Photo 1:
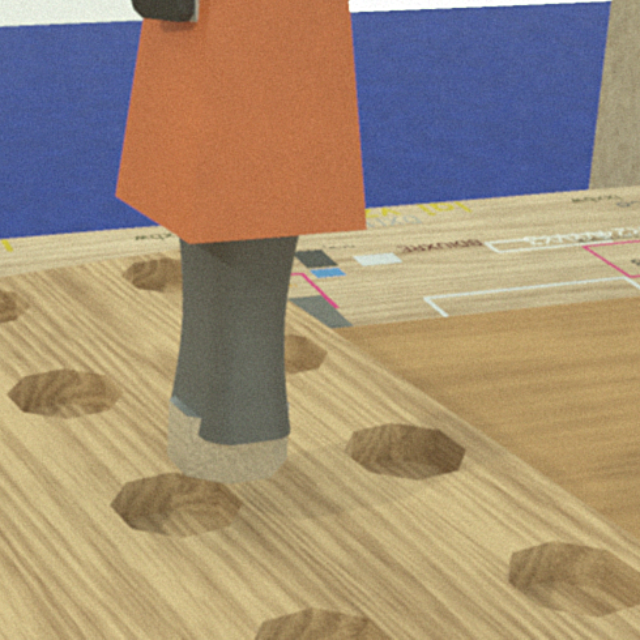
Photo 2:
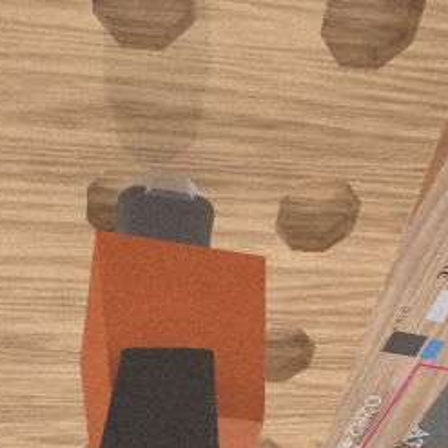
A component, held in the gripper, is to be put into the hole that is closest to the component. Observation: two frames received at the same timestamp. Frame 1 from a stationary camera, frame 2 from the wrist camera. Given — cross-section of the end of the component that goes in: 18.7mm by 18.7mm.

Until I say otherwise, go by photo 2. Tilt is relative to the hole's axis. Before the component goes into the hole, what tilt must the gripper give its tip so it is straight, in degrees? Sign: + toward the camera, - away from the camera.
+4°

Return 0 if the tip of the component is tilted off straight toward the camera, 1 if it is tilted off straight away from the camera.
1

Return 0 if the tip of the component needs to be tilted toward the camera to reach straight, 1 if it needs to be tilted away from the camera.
0

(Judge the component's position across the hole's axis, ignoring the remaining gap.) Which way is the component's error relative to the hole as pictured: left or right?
Right

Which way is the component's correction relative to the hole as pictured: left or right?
Left

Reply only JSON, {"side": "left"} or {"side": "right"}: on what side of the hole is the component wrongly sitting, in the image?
{"side": "right"}

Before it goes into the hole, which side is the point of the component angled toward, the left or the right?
It's angled toward the right.

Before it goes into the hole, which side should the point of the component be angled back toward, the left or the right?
It should be angled back toward the left.

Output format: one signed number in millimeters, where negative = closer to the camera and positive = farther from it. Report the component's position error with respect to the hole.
-4.3

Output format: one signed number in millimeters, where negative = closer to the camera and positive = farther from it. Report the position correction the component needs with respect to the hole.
4.3

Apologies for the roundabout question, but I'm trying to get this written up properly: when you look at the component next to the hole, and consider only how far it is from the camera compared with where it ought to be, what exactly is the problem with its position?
It's too close to the camera
